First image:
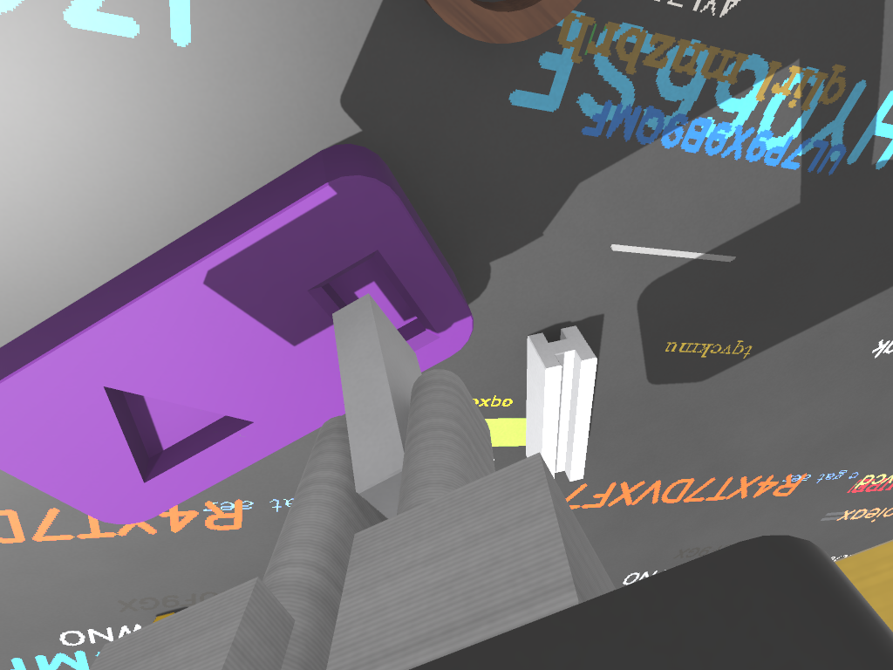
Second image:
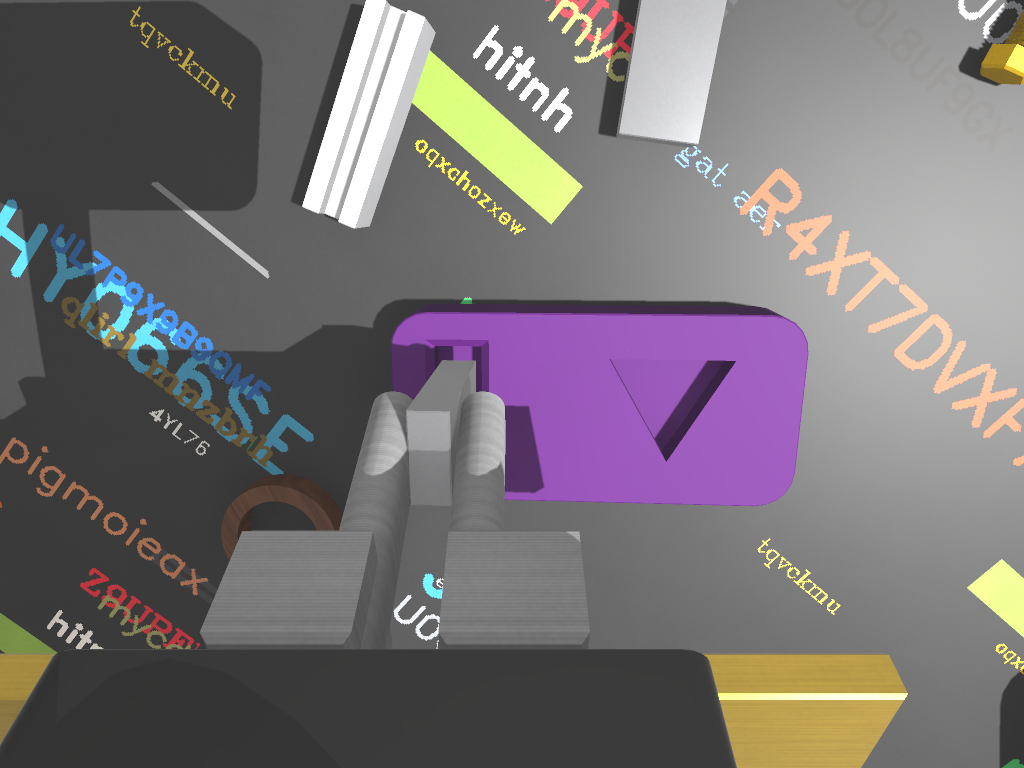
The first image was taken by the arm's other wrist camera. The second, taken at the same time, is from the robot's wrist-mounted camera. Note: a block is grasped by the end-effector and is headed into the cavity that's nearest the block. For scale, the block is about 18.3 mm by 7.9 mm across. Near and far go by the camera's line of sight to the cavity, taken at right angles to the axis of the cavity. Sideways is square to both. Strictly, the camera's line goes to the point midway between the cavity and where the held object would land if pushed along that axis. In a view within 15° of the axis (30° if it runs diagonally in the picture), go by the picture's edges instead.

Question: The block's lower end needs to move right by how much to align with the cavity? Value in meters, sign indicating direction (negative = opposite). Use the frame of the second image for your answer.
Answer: -0.001

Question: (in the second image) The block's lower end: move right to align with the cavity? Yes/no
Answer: no
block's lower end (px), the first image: [375, 333]
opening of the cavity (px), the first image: [377, 315]
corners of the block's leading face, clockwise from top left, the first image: [332, 313], [368, 292], [415, 352], [382, 370]
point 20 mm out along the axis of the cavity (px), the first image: [393, 382]
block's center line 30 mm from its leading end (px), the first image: [401, 451]
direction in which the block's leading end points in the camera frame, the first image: [-0.22, -0.62, 0.76]
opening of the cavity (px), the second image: [457, 391]
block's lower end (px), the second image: [459, 397]
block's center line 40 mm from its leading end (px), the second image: [430, 457]
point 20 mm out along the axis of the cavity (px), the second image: [444, 415]
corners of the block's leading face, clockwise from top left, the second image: [442, 359], [475, 360], [476, 434], [444, 433]
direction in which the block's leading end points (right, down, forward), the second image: [0.06, -0.26, 0.96]
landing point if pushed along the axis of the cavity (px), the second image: [462, 391]
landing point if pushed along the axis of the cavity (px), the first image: [372, 318]
